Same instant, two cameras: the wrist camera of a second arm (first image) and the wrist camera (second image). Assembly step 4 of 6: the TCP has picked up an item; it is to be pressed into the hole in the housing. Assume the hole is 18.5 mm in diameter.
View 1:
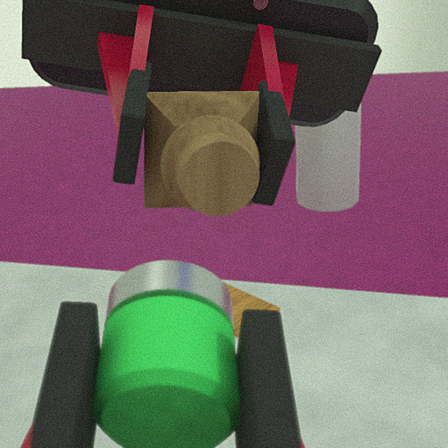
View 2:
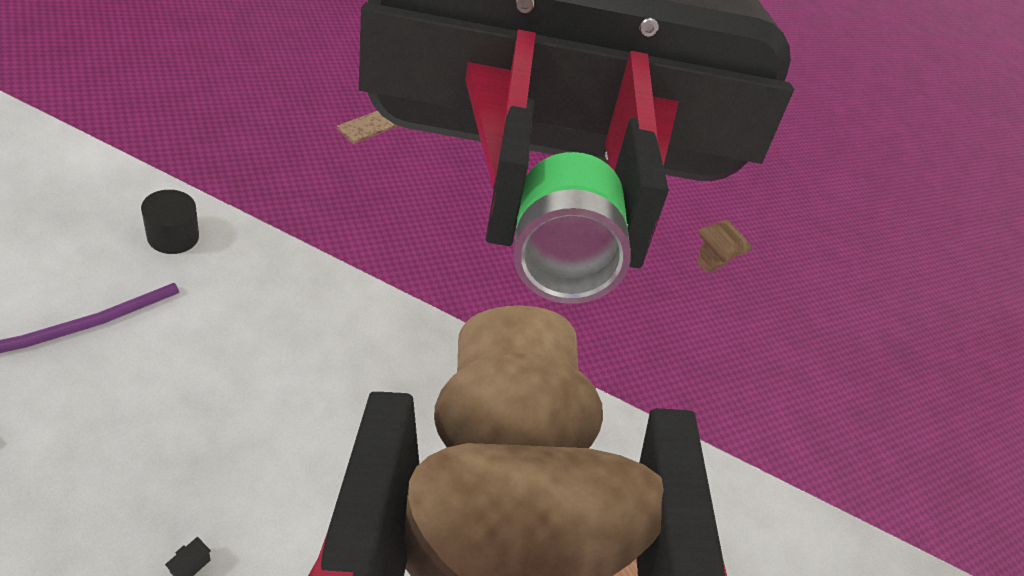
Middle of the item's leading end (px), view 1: [220, 179]
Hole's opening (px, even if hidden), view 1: [169, 305]
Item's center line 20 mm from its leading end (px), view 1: [205, 158]
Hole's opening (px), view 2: [571, 258]
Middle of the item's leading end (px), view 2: [517, 334]
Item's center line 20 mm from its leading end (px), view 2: [519, 464]
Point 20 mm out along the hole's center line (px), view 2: [572, 326]
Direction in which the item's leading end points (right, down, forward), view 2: [-0.01, -0.85, 0.53]
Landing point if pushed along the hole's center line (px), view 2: [526, 221]
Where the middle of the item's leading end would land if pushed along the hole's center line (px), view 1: [227, 282]
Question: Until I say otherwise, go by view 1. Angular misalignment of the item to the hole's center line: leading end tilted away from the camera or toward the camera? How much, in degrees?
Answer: 19° toward
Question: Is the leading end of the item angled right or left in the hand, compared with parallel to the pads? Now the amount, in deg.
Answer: 4° right
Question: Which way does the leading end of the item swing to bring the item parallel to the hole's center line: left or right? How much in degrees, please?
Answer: 8° left
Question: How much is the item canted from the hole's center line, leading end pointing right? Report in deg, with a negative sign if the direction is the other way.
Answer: 8
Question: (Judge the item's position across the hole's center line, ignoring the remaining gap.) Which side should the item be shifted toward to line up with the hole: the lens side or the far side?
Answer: the far side
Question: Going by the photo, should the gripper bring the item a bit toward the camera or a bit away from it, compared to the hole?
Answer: A bit away from the camera, 5.9 mm.
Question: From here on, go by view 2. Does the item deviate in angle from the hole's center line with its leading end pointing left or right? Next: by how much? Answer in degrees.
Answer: 4° left
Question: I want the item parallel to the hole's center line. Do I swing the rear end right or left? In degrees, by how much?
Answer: 4° left
